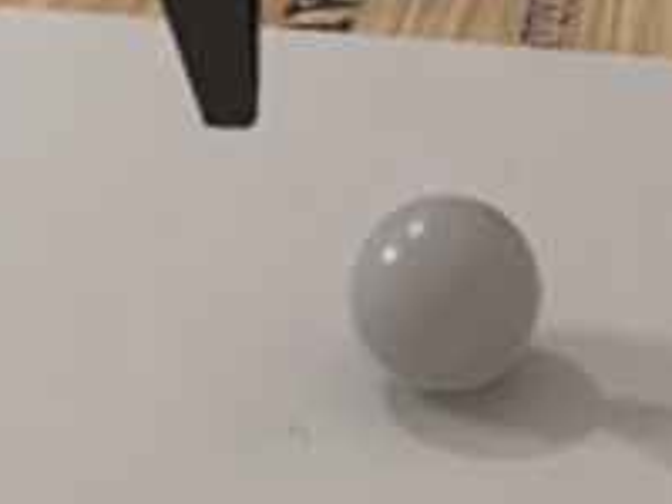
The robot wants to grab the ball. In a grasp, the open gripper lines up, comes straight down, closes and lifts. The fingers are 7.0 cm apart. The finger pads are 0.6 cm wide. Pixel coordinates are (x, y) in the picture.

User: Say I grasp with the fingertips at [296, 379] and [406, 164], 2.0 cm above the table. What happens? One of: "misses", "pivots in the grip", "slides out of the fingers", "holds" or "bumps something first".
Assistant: slides out of the fingers
